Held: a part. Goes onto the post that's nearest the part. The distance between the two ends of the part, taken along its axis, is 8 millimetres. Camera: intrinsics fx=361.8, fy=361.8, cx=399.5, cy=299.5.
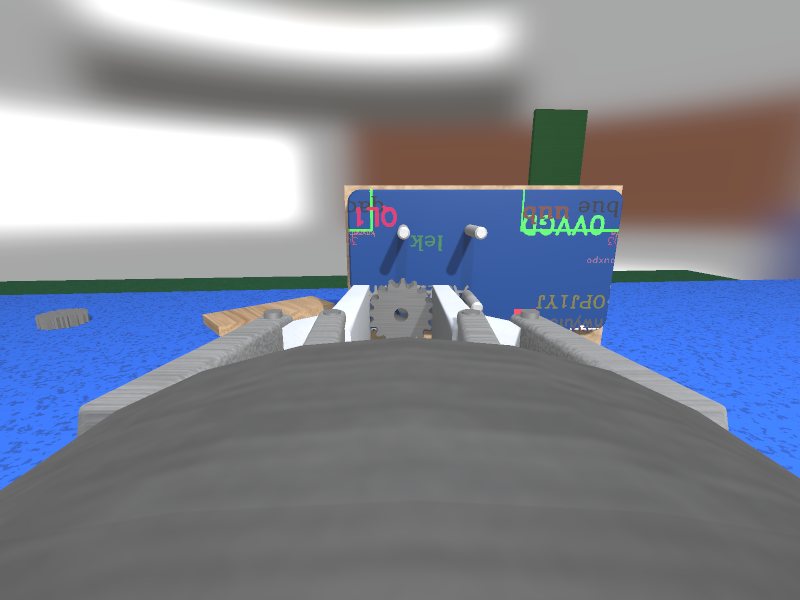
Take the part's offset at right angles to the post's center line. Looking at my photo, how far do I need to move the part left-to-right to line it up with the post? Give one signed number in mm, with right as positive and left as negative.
+1.0 mm
